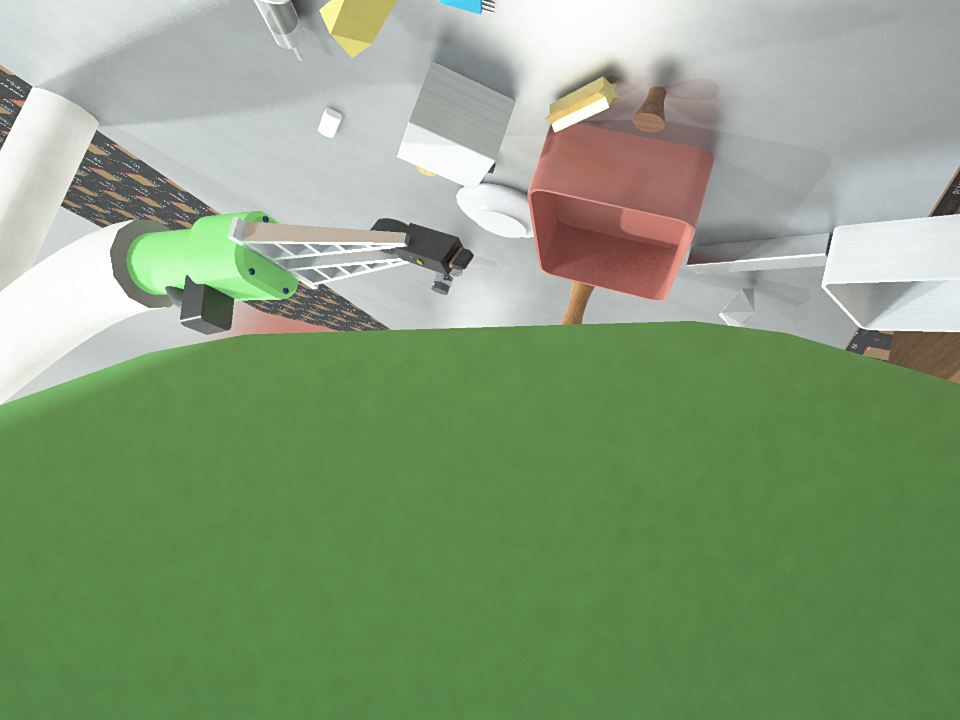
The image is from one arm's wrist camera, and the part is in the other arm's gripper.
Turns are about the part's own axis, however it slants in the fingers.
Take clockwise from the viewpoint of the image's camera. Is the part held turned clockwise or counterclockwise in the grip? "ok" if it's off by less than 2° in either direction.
Clockwise
